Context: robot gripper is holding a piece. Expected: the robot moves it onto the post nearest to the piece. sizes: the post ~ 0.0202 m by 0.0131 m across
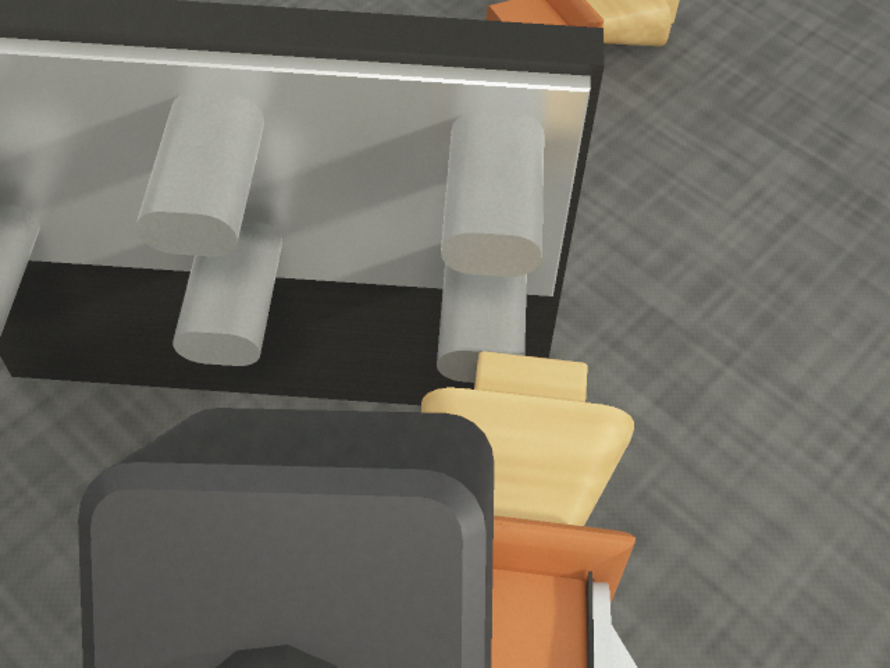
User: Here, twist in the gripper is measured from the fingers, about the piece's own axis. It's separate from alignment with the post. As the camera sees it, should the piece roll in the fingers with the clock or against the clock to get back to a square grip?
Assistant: against the clock
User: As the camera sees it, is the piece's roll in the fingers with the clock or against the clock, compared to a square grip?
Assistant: with the clock
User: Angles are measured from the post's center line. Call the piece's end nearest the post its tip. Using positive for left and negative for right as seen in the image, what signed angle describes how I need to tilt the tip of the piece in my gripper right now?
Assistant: 3°
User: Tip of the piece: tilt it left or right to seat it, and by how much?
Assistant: Left by 3°
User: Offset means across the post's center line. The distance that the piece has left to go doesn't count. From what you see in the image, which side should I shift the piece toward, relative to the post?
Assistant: The left
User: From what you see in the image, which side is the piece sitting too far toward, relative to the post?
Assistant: The right
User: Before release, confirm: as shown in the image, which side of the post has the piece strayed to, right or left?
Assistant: Right
